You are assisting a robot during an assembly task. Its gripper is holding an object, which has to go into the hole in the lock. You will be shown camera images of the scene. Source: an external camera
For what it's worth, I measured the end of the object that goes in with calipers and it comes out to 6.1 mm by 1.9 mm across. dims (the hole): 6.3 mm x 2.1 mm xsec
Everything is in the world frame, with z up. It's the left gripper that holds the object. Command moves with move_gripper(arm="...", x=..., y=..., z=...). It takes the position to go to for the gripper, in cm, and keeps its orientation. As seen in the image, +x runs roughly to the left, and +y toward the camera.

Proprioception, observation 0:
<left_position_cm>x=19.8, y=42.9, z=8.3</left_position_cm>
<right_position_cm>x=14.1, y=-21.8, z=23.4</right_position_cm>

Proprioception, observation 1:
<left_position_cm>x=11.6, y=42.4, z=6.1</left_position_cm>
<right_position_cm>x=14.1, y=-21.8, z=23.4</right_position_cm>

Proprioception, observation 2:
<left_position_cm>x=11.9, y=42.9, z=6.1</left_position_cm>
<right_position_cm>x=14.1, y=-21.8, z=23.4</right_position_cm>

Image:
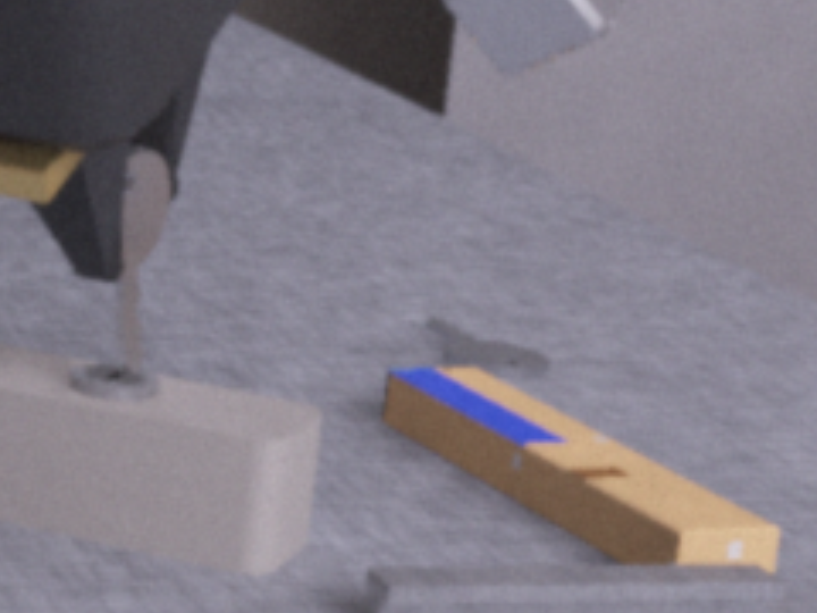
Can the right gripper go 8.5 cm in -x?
move_gripper(arm="right", x=5.6, y=-21.8, z=23.4)
